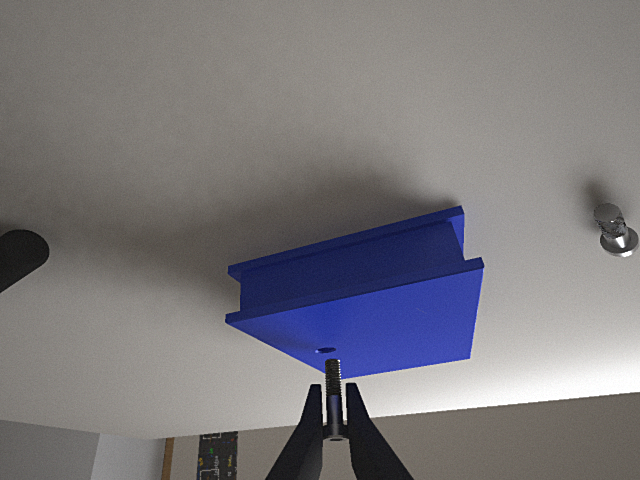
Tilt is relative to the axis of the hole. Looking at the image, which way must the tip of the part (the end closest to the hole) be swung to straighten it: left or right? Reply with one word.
left
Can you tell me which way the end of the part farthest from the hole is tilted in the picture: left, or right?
Left
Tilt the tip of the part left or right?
Left
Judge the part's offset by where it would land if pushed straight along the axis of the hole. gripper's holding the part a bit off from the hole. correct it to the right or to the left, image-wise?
to the left
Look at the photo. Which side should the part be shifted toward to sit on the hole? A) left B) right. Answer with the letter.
A
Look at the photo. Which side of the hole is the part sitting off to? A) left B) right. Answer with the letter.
B
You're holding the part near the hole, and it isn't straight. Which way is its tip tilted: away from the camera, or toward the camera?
away
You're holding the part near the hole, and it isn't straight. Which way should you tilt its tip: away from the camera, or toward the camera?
toward
